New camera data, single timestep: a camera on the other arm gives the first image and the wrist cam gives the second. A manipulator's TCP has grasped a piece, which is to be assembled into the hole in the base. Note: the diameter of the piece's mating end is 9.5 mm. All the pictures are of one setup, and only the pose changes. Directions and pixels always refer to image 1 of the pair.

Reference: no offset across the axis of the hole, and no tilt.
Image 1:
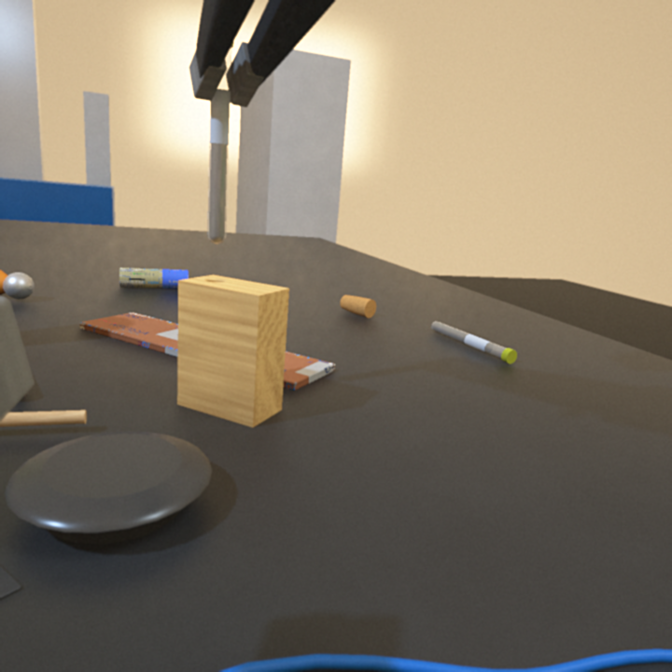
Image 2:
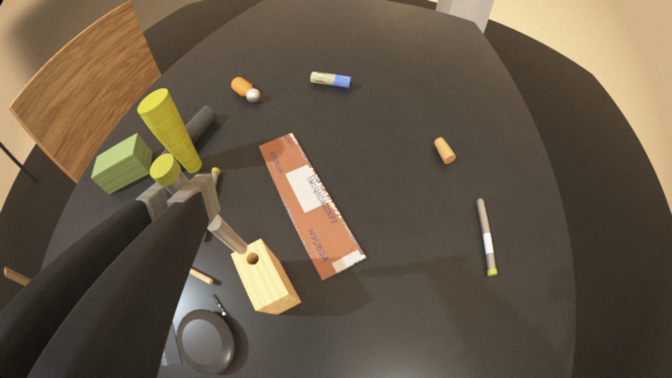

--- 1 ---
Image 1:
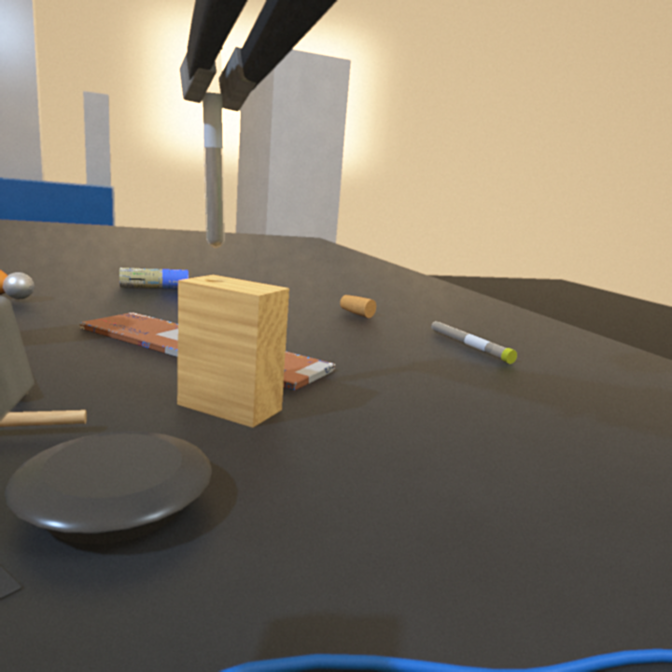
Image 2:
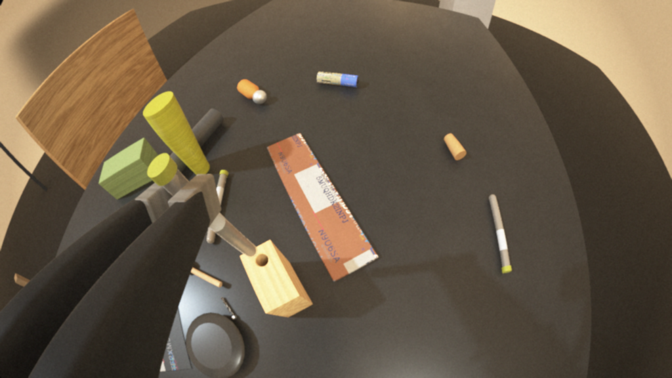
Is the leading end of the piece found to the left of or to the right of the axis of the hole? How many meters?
0.000 m
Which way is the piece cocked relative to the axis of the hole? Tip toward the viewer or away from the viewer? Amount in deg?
1 deg away
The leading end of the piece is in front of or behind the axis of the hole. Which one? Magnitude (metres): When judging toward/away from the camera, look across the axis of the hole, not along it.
0.000 m
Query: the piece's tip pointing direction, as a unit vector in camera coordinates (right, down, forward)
[-0.04, 0.96, 0.28]
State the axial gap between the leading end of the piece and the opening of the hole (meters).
0.017

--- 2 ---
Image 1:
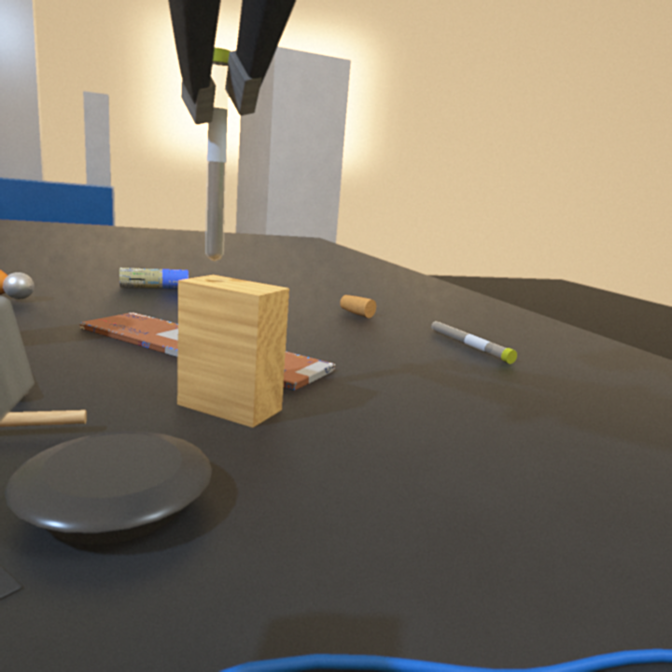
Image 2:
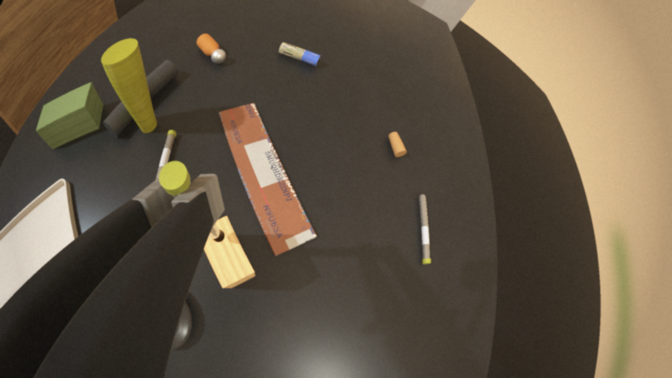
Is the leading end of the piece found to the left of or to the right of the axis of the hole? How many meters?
0.001 m left
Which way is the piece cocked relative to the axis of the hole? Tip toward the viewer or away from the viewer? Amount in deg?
1 deg away
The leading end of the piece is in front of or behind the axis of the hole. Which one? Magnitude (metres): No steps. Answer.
0.001 m in front
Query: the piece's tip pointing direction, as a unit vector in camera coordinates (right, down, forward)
[-0.09, 0.96, 0.28]
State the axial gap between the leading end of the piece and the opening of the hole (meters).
0.011
